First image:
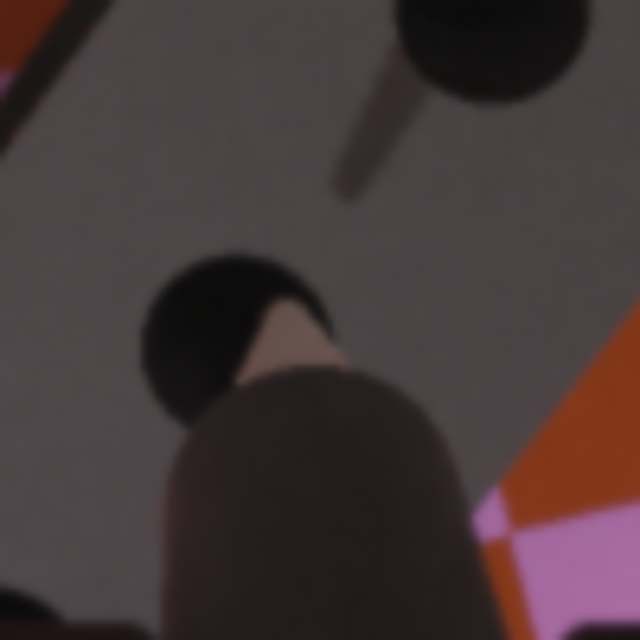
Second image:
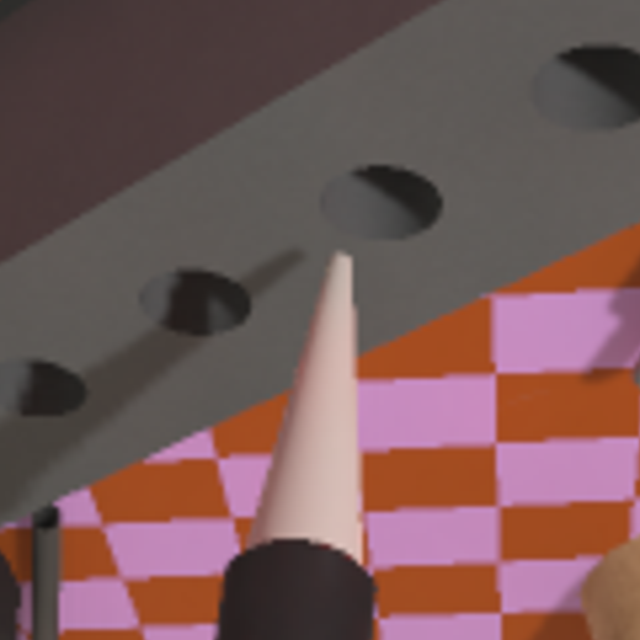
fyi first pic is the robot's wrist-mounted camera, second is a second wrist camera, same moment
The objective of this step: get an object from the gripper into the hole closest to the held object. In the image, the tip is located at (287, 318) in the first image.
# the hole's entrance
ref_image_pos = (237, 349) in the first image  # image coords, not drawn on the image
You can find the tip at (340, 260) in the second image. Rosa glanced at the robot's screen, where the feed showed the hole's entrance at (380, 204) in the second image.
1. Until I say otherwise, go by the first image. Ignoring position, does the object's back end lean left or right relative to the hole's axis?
Right
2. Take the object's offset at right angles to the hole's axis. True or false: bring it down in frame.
True
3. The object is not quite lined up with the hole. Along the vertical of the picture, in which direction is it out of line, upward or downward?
Upward
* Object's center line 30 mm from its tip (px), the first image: (317, 535)
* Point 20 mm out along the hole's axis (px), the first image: (215, 478)
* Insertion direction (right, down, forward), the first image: [0.00, -0.17, 0.99]
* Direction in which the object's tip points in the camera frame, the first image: [-0.06, -0.17, 0.98]
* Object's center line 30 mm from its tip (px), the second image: (295, 621)
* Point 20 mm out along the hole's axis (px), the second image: (371, 436)
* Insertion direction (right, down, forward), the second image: [0.08, -0.85, 0.52]
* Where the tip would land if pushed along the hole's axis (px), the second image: (342, 218)
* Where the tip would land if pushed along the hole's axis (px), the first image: (289, 298)
